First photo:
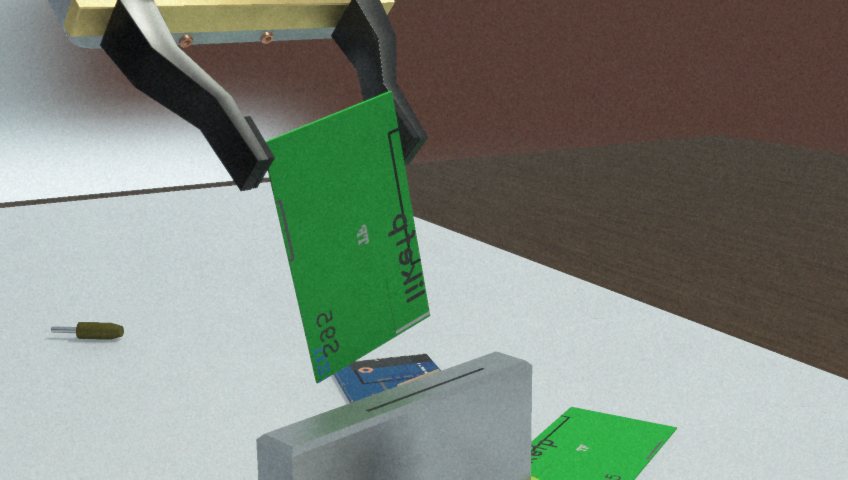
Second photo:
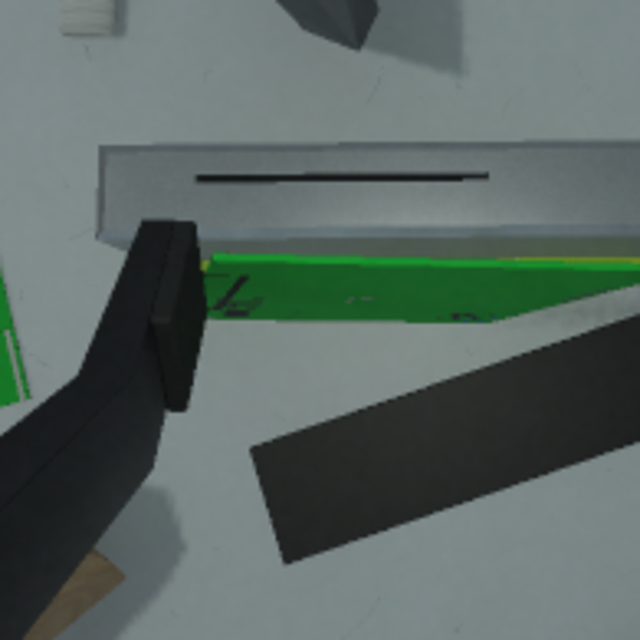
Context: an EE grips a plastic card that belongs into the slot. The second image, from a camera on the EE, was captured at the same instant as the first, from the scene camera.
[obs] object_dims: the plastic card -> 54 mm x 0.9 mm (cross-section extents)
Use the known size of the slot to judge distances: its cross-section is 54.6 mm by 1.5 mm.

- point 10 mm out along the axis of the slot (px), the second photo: (338, 169)

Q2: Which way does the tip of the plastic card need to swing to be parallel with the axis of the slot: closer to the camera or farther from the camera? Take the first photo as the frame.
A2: closer

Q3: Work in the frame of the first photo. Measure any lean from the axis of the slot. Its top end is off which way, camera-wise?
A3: Toward the camera.

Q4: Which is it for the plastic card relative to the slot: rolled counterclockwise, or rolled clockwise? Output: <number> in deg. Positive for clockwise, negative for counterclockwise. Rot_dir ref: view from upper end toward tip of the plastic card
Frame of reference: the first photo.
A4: 1

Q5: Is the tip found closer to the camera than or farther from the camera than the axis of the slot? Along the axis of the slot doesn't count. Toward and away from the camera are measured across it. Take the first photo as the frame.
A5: farther
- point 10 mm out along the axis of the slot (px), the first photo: (428, 360)

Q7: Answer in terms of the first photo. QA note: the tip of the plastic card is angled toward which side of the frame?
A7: Right
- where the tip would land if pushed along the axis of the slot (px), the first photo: (376, 369)
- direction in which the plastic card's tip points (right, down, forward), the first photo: [0.15, 0.91, 0.40]
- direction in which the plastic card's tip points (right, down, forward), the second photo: [-0.22, 0.20, 0.95]
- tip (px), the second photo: (339, 319)
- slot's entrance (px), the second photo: (341, 177)
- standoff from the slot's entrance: 8.0 mm
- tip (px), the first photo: (375, 348)

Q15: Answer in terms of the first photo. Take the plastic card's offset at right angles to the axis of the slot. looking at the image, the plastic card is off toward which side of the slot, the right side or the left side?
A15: the left side

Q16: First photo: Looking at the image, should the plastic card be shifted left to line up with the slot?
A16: No
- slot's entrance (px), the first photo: (428, 388)
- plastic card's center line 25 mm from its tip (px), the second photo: (364, 307)
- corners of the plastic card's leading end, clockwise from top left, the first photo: (319, 381), (426, 317), (427, 317), (320, 382)
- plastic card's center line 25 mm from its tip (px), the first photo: (363, 285)
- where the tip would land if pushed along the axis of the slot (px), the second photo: (342, 321)

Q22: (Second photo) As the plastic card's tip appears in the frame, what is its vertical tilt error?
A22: Tip tilted down

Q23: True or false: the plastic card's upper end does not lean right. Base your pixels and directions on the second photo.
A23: false

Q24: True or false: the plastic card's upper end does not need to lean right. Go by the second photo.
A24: true
